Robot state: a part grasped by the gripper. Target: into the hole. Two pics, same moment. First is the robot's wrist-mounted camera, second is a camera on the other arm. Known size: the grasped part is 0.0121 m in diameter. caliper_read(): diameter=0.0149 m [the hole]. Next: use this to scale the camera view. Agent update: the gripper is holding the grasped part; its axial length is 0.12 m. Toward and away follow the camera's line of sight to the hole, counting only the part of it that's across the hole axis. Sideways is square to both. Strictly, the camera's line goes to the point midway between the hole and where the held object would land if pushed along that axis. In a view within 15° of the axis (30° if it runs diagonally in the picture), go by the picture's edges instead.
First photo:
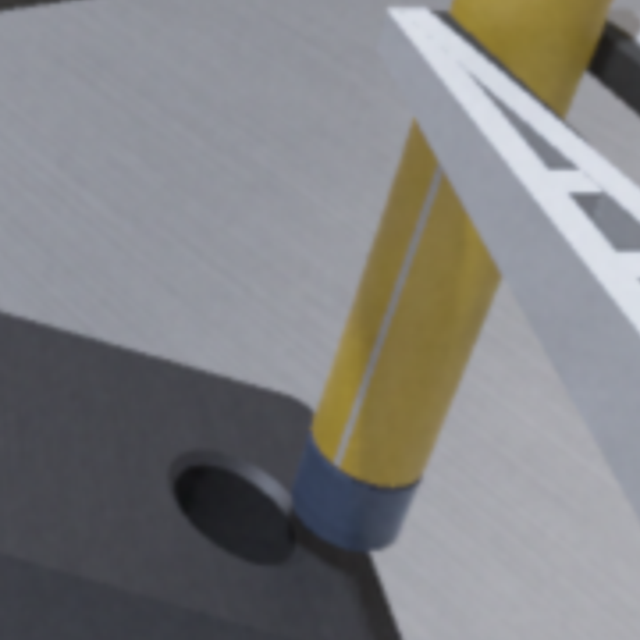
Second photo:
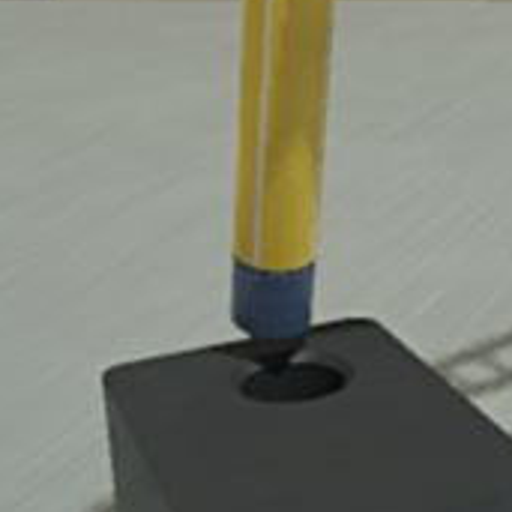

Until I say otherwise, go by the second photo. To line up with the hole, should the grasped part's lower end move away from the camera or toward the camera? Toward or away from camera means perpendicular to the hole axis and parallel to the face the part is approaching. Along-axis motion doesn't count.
toward
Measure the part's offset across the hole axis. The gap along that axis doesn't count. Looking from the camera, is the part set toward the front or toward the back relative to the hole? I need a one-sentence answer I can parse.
It is set toward the back.
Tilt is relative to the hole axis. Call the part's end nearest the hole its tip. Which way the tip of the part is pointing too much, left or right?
It points too much to the left.
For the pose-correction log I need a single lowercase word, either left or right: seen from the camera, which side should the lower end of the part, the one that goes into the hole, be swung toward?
right
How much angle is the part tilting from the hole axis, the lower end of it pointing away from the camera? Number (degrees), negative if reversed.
11
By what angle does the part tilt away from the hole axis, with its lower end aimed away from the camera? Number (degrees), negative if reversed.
11
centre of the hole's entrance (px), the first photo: (238, 506)
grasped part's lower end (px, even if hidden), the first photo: (342, 514)
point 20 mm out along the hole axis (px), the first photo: (311, 386)
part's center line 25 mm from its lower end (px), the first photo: (399, 360)
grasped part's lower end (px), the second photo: (270, 321)
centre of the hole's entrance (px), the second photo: (292, 375)
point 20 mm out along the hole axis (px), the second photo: (281, 237)
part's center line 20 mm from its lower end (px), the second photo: (277, 198)
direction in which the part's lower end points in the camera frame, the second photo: [-0.06, 0.92, 0.39]
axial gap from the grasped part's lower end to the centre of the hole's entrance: 4.0 mm
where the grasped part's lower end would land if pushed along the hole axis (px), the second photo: (272, 346)
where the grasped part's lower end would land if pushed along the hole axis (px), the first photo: (328, 536)
